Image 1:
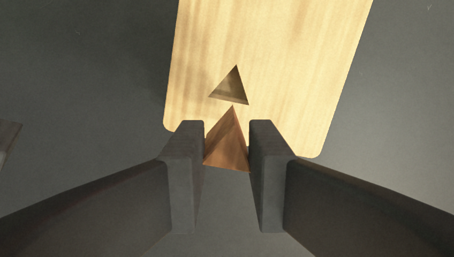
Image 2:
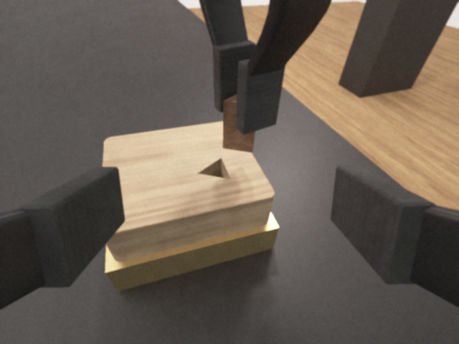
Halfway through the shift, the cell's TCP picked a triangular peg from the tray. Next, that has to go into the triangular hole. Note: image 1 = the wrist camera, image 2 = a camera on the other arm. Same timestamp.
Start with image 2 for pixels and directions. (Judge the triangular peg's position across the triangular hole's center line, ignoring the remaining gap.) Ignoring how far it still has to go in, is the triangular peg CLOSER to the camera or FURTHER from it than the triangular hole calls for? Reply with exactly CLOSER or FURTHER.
FURTHER
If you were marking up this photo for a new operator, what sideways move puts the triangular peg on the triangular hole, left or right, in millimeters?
Left, 13 mm
